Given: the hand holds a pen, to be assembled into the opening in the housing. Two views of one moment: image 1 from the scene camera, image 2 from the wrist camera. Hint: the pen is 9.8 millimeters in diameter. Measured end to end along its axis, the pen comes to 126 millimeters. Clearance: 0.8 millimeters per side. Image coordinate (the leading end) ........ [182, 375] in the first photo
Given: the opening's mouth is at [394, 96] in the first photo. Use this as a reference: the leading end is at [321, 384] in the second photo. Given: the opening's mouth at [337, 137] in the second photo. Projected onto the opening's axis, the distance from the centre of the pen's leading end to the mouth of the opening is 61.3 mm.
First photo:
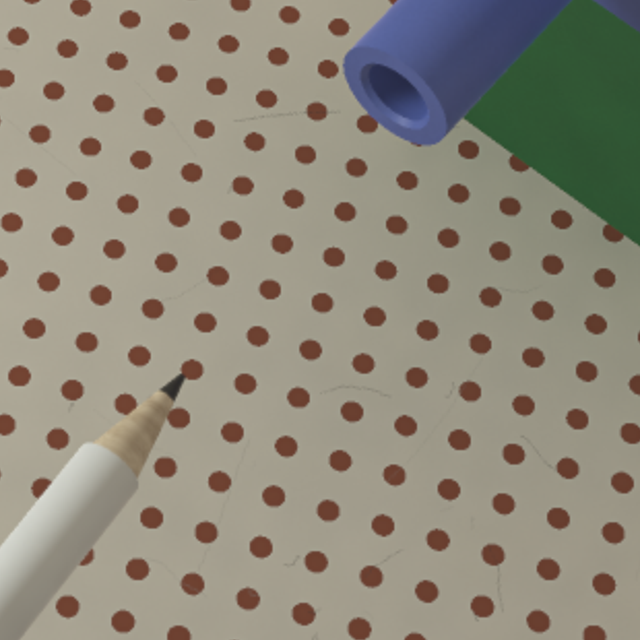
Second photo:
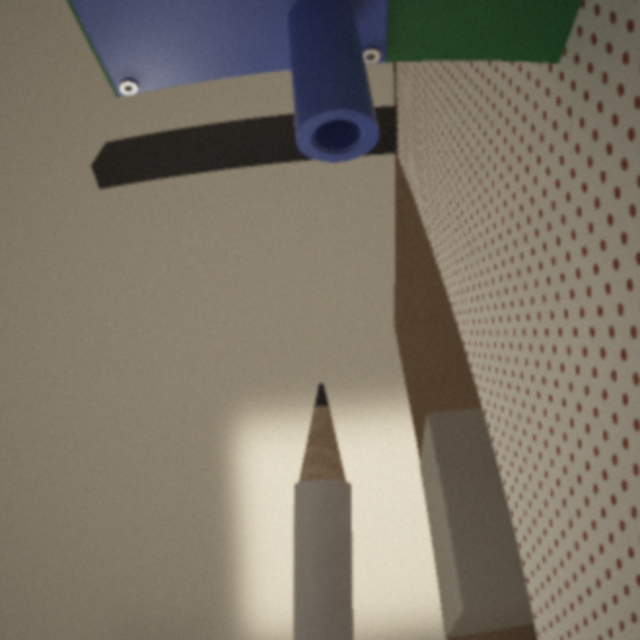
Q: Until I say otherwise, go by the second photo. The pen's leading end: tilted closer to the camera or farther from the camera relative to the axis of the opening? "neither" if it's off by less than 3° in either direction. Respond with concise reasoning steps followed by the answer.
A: If it were straight, the pen would be seen about 76° from end-on
It's seen about 71° from end-on
Its rear end leans 76 - 71 = 5° closer to the camera, so its leading end points farther from the camera
Answer: farther

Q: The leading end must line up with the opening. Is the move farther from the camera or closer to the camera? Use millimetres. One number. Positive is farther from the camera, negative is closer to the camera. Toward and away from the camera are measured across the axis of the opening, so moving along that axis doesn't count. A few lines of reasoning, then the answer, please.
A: The second photo: leading end at [321, 384], opening at [337, 137]
The first photo: leading end at [182, 375], opening at [394, 96]
Let g be the gap along the axis, d the offset away from the second photo's camera, and s the offset to the right in the second photo
s ≈ -8.2 mm
In the second photo it looks 41.6 mm out along the axis: 0.76 g + 0.65 d + 0.03 s = 41.6
In the first photo it looks 5.4 mm across the axis (right is positive): -0.97 d + 0.26 s = 5.4
Solving: g = 61.7 mm, d = -7.8 mm
Answer: 7.8

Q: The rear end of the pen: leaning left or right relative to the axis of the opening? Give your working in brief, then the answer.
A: Leading end at [321, 384]
30 mm back along its center line: [323, 555]
If it were straight, that would be at [333, 554]
The difference has a component of 9.7 px left
At about 6.04 px/mm, that's 9.7 / 6.04 = 1.6 mm
Its rear end leans asin(1.6 / 30) = 3° that way, so its leading end points right
Answer: left
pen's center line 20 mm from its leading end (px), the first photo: [101, 478]
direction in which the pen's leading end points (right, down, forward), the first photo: [0.58, -0.67, 0.47]
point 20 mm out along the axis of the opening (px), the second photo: [346, 206]
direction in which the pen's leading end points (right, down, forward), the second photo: [0.00, -0.92, 0.40]
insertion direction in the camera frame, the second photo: [-0.06, -0.95, 0.32]
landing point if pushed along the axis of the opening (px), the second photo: [300, 119]
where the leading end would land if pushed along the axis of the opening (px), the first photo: [442, 97]
